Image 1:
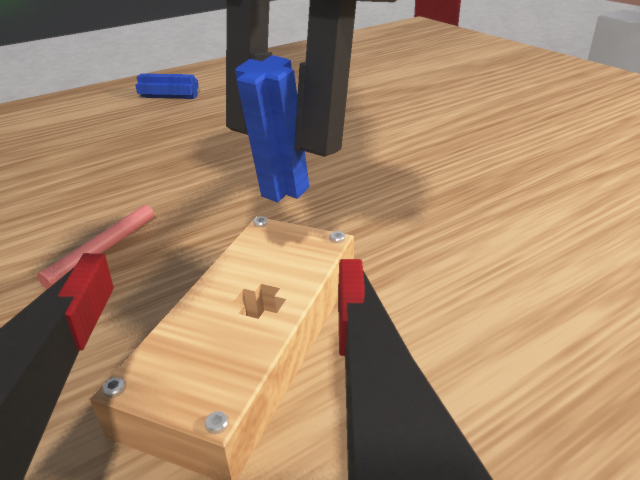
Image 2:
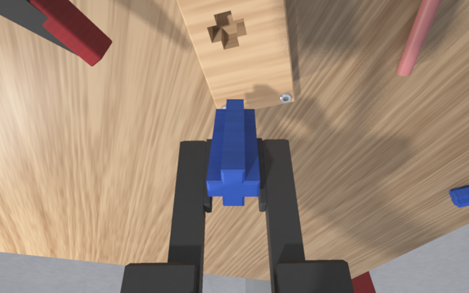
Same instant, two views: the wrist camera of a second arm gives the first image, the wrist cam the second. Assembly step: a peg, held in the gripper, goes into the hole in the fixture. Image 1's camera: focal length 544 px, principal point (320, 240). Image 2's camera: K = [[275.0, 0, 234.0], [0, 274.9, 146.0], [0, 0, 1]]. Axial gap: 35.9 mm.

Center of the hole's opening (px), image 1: (259, 300)
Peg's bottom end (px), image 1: (284, 188)
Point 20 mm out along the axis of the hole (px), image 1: (254, 257)
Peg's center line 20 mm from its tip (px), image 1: (276, 141)
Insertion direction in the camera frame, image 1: [0.03, 0.82, 0.57]
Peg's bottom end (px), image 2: (235, 114)
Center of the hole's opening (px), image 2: (227, 31)
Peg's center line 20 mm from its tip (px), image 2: (234, 141)
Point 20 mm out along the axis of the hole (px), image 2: (227, 51)
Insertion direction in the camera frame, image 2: [-0.02, -0.74, 0.68]
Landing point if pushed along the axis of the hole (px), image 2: (234, 72)
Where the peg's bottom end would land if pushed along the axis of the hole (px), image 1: (290, 265)
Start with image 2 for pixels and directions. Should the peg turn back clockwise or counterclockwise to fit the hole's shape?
counterclockwise
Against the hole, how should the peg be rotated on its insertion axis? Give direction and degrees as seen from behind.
Anticlockwise 13°
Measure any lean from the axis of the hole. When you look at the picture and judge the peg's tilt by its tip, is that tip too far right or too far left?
The tip is too far right.
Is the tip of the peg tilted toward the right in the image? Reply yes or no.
yes
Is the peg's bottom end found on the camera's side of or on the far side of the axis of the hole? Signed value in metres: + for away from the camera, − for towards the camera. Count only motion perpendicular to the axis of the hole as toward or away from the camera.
0.023
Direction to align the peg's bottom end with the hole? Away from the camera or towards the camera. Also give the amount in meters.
0.023 m towards
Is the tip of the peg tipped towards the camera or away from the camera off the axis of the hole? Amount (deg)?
9° away
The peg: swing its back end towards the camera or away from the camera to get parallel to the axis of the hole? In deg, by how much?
9° away
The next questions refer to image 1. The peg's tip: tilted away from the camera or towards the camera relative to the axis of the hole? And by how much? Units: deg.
8° away
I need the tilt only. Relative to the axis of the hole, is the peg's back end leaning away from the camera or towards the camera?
Towards
